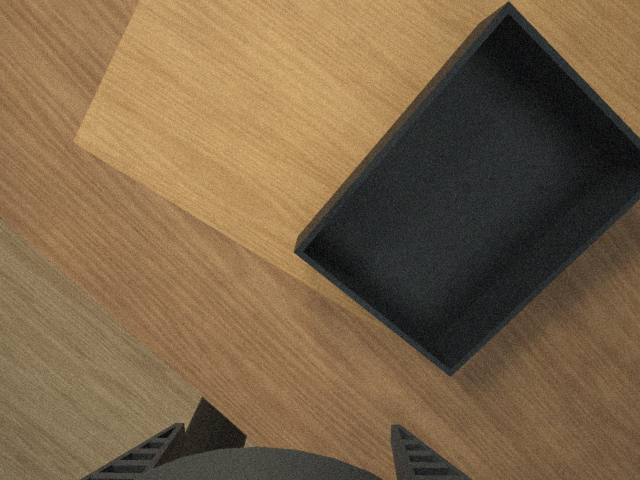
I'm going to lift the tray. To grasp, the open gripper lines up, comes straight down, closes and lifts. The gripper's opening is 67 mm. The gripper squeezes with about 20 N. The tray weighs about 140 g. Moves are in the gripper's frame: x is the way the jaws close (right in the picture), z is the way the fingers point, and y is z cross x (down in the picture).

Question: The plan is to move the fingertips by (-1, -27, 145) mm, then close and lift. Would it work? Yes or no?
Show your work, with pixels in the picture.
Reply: Open fingertips: (255, 237) and (355, 237)
Their height above the table: 12 mm
Way in: clear.
The fingers overlap it by 27 mm from their tips.
Width at the pads: 13 mm
Once gripped, the pads press on it about 20° from head-on.
Weight: about 140 g
Center of mass: (460, 205), 106 mm horizontally from the middle of where it's gripped
The pads can hold that.
Answer: Yes
